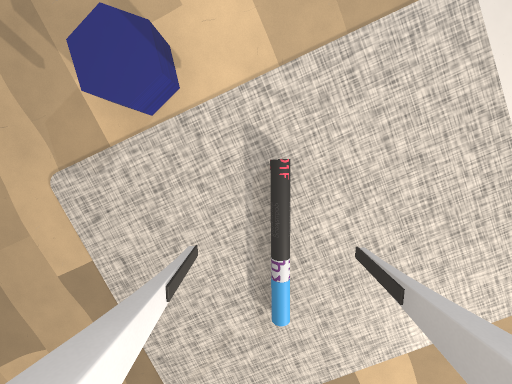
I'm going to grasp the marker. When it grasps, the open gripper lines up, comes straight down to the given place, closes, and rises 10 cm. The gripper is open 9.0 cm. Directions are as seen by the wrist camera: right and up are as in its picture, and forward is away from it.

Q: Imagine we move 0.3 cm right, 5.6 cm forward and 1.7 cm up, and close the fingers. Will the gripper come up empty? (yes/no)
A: no

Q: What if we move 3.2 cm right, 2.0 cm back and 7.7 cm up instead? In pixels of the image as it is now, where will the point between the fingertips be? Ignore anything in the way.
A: [345, 103]

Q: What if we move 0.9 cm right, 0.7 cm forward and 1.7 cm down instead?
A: [289, 275]

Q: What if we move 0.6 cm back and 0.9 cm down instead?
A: [277, 269]

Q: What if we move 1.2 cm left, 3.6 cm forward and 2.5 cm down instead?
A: [255, 272]

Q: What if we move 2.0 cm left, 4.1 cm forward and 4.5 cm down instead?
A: [244, 296]

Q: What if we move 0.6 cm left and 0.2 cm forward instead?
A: [265, 250]

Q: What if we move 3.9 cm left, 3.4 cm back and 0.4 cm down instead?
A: [190, 281]

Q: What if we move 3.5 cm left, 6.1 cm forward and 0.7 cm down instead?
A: [228, 241]
